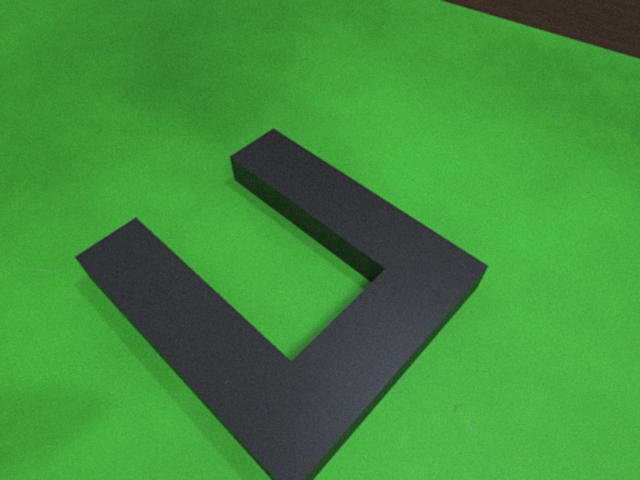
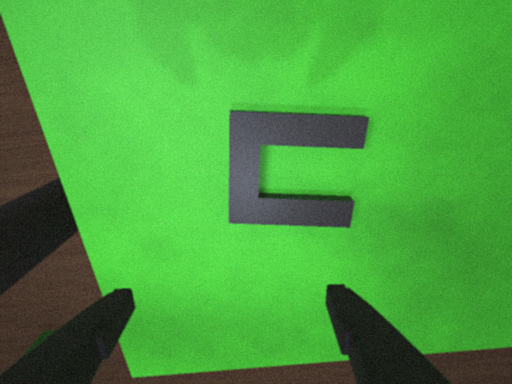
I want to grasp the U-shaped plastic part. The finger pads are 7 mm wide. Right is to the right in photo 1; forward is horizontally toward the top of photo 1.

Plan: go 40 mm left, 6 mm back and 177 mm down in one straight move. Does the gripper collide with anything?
Yes.
